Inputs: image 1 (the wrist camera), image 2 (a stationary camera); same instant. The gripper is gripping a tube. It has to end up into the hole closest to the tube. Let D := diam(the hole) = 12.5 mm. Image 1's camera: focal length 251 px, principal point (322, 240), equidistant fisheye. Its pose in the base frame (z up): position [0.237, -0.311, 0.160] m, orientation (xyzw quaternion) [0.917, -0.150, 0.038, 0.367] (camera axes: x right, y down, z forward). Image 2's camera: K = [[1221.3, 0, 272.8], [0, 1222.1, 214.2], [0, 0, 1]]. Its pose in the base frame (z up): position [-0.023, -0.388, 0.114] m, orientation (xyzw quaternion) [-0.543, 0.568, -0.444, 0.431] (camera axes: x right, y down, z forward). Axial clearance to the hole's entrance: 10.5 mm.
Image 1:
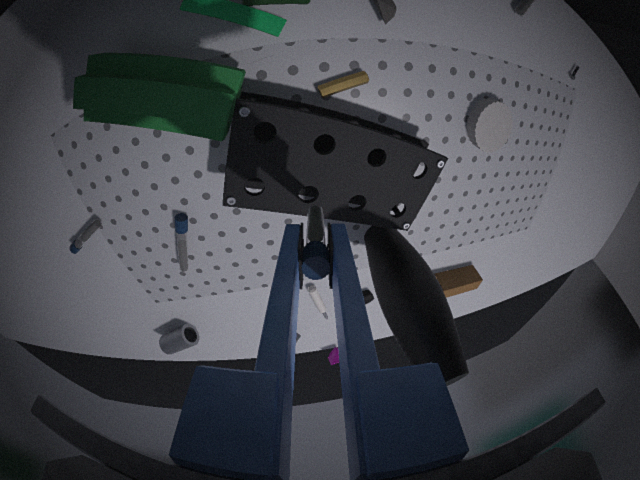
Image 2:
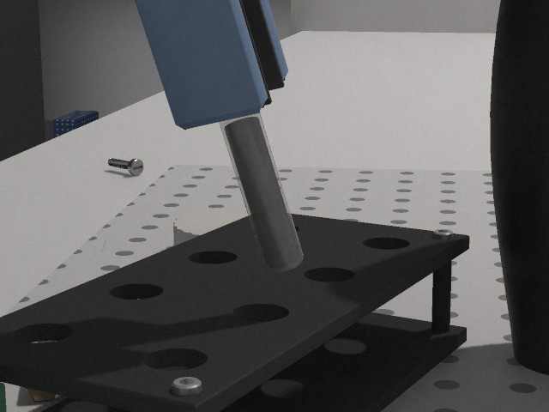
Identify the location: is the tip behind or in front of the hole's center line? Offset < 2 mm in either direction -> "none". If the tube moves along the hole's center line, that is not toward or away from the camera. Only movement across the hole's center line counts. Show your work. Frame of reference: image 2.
Image 2: tip at (284, 264), hole at (260, 312)
Image 1: tip at (315, 210), hole at (308, 194)
Let g be the gap along the axis, d the offset away from image 2's camera, and s the offset to the right in image 2
s ≈ 5.4 mm
In image 2 it looks 10.3 mm out along the axis: 0.95 g + 0.31 d = 10.3
In image 1 it looks 1.4 mm across the axis (right is positive): 1.0 d + 0.03 s = 1.4
Solving: g = 10.4 mm, d = 1.2 mm
So: none
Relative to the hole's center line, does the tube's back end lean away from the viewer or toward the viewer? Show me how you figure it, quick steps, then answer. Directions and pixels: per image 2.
If it were straight, the tube would be seen about 74° from end-on
It's seen about 69° from end-on
Its back end leans 74 - 69 = 5° toward the viewer, so its tip points away from the viewer
So: toward
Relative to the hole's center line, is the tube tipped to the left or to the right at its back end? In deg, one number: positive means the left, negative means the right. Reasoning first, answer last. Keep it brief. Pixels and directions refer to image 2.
Tip at (284, 264)
30 mm back along its center line: (245, 136)
If it were straight, that would be at (284, 128)
The difference has a component of 38.7 px to the left
At about 4.74 px/mm, that's 38.7 / 4.74 = 8.2 mm
Its back end leans asin(8.2 / 30) = 16° that way, so its tip points to the right
So: 16
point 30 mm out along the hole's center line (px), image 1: (316, 225)
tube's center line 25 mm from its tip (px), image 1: (315, 229)
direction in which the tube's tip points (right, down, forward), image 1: [-0.03, -0.47, 0.88]
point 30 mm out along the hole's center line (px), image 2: (259, 178)
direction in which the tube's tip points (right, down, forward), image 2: [0.28, 0.91, 0.31]
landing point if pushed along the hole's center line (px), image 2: (285, 310)
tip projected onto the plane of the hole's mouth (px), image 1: (312, 201)
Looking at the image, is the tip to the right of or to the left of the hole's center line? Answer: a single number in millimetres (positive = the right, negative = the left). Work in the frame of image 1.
1.3
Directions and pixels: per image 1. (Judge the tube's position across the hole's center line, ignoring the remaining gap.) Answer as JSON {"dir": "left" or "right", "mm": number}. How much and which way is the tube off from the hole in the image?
{"dir": "right", "mm": 1.3}
